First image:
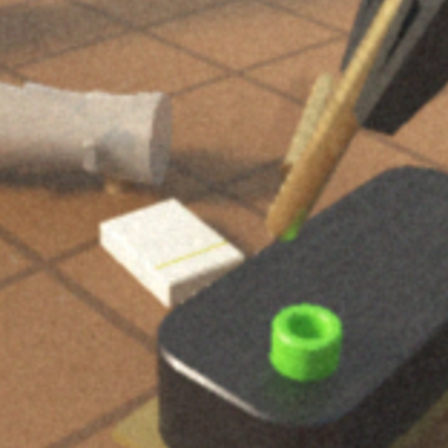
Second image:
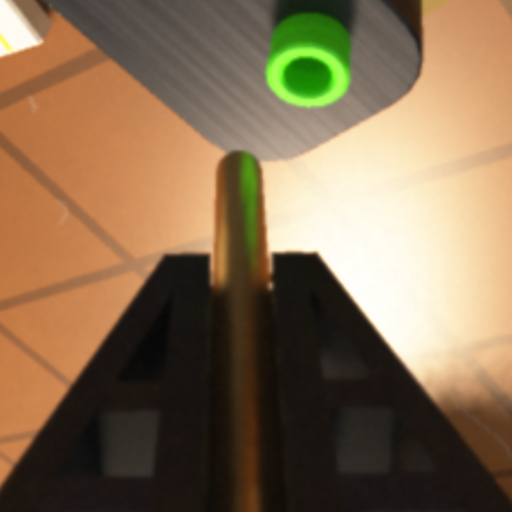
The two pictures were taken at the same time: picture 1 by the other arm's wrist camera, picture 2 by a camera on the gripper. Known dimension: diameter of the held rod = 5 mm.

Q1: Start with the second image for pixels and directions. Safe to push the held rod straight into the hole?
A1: No. Swing the held rod's back end 6° to the left and 19° further from the camera, pivoting on its tip. Shift the held rod 6.1 mm to the right and 4.7 mm nearer to the camera. Then guide it straight in.
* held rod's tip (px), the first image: (277,235)
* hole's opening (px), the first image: (308,324)
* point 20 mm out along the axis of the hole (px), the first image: (321,201)
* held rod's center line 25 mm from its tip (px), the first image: (357,91)
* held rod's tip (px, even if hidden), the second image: (238,163)
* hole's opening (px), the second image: (307,77)
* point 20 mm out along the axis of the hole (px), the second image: (292,209)
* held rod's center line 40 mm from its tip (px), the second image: (245,427)
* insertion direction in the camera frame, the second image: [0.15, -0.60, 0.78]
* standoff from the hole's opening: 10.4 mm
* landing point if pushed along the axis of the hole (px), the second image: (250,99)
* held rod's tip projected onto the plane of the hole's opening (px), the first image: (272,296)
